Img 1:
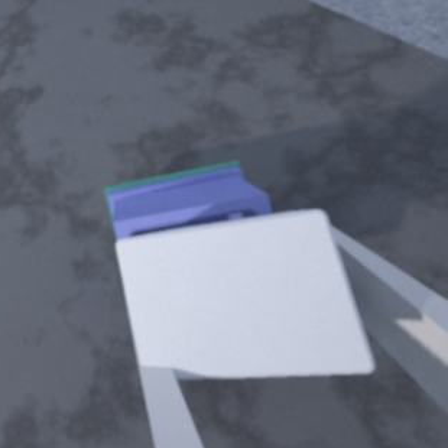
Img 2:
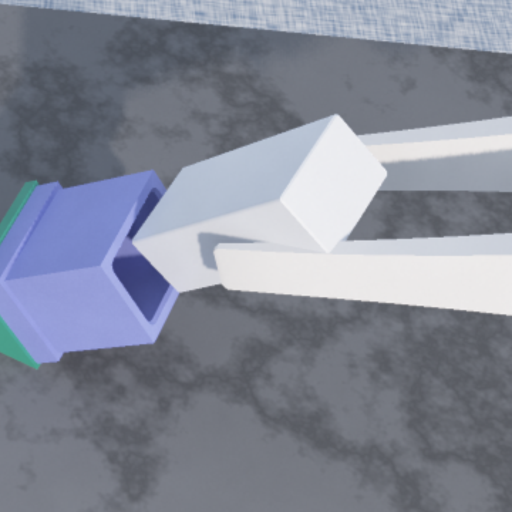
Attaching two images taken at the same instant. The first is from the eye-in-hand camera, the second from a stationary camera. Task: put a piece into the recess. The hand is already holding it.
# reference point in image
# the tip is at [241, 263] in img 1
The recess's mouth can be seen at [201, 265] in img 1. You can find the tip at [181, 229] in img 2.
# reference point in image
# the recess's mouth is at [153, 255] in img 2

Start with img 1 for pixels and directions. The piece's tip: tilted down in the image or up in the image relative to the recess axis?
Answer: Down
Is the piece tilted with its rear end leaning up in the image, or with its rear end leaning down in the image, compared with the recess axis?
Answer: Up
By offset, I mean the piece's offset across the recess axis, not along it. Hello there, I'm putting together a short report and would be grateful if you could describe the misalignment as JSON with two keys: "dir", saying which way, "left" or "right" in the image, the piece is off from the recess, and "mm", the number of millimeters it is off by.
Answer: {"dir": "right", "mm": 9.1}
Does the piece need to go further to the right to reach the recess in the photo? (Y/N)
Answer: N
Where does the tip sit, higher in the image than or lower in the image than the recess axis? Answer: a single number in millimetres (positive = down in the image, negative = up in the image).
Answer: -3.0
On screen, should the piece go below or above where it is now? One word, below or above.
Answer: below
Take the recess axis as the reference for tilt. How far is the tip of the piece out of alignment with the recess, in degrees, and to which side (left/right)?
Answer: 13 degrees, right
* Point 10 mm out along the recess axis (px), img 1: [207, 276]
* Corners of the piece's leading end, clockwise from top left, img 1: [171, 231], [295, 212], [322, 301], [190, 312]
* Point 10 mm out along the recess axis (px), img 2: [180, 251]
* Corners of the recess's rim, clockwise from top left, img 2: [154, 188], [192, 246], [152, 324], [112, 266]
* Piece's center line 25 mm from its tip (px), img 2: [235, 214]
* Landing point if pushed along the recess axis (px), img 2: [163, 232]
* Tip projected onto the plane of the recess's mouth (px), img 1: [236, 257]
